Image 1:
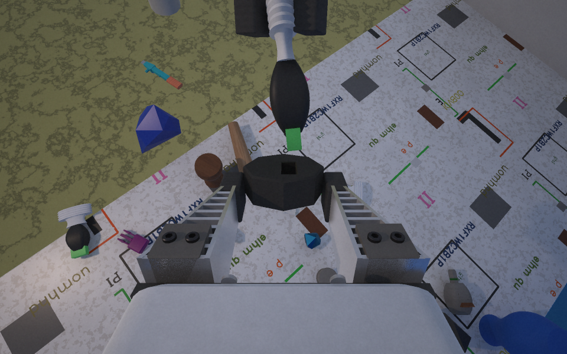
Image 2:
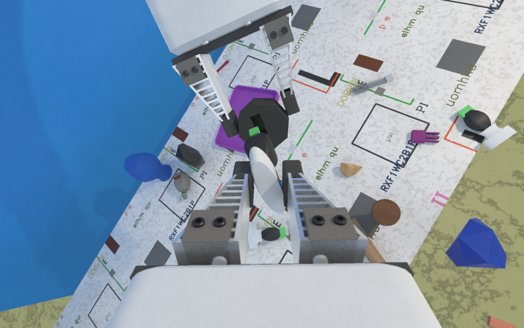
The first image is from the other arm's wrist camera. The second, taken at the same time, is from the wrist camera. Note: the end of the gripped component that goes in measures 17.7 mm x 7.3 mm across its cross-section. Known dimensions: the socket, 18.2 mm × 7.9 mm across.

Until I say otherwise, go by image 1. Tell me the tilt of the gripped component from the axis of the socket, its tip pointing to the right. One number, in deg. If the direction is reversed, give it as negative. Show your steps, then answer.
Tip at (294, 147)
50 mm back along its center line: (284, 45)
If it were straight, that would be at (295, 44)
The difference has a component of 11.4 px to the left
At about 2.11 px/mm, that's 11.4 / 2.11 = 5.4 mm
Its rear end leans asin(5.4 / 50) = 6° that way, so its tip points to the right
Answer: 6

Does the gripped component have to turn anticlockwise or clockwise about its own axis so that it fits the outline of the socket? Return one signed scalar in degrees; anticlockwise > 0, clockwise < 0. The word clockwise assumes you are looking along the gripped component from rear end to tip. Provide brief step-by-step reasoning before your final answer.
Across its tip, its midline runs from (287, 147) to (300, 146)
Matched to the socket, that would run from (287, 147) to (300, 146)
So it's rolled about 0°
Answer: 0

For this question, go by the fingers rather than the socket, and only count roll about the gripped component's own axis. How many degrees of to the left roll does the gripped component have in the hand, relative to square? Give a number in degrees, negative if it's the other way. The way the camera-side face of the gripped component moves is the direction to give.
-20

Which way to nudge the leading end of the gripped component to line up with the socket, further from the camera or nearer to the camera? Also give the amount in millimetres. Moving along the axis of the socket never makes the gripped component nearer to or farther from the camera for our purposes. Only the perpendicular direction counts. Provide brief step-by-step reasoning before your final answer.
Image 1: tip at (294, 147), socket at (288, 167)
Image 2: tip at (257, 136), socket at (258, 125)
Let g be the gap along the axis, d the offset away from image 1's camera, and s the offset to the right in image 1
s ≈ 2.9 mm
In image 1 it looks 11.0 mm out along the axis: 0.94 g + 0.35 d = 11.0
In image 2 it looks 8.7 mm out along the axis: 0.37 g + 0.86 d + 0.35 s = 8.7
Solving: g = 10.0 mm, d = 4.6 mm
Answer: nearer, 4.6 mm

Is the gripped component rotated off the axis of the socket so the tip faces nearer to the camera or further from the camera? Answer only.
nearer

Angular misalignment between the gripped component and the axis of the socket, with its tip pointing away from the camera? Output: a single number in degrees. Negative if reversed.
-4
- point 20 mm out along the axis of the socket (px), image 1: (288, 130)
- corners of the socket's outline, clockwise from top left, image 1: (281, 161), (295, 161), (296, 173), (281, 173)
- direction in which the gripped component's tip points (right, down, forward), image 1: [0.11, 0.94, 0.31]
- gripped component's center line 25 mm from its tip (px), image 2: (260, 152)
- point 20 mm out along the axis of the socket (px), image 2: (258, 135)
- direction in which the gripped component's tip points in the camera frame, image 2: [-0.12, -0.52, 0.85]
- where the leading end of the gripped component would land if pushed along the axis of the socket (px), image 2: (257, 131)
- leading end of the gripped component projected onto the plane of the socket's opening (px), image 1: (293, 164)
